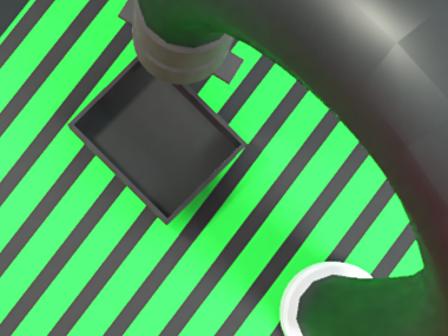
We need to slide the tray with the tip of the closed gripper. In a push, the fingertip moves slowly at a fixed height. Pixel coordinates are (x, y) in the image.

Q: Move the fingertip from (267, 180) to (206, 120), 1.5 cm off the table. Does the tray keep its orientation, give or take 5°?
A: No
